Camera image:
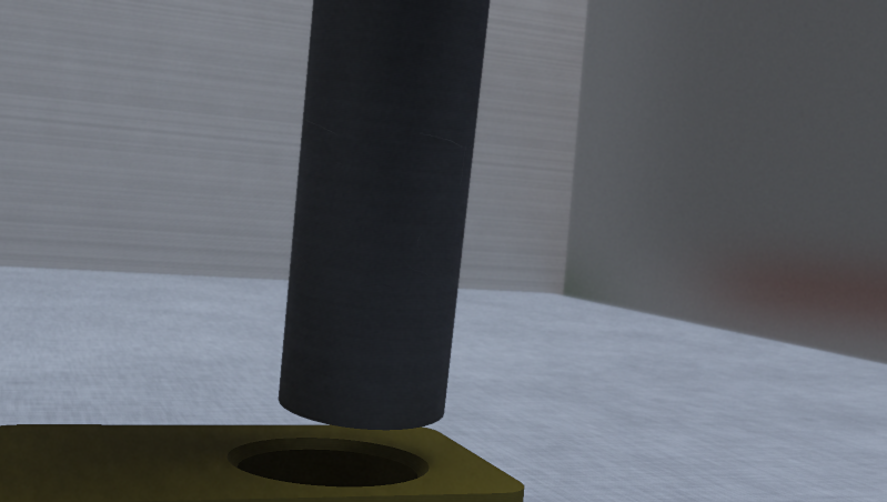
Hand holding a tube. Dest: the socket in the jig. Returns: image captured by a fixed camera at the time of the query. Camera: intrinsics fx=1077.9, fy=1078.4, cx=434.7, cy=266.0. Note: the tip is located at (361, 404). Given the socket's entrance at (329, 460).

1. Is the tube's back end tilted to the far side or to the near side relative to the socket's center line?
Near side
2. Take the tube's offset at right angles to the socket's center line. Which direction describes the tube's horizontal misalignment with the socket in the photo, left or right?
Right
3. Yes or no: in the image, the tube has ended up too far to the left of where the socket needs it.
No
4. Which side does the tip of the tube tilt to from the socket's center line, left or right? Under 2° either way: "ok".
ok
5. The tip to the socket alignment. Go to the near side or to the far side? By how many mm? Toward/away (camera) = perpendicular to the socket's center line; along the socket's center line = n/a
3 mm to the near side
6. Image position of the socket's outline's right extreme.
(418, 465)
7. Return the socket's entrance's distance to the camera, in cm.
20.4 cm
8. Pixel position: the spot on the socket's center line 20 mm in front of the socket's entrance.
(336, 352)
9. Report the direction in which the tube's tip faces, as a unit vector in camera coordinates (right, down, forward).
[-0.11, 0.98, 0.14]
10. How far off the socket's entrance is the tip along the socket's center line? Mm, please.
10 mm
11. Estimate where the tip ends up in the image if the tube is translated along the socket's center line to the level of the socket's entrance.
(357, 458)
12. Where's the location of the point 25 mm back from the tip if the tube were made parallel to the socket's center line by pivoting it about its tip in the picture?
(371, 271)
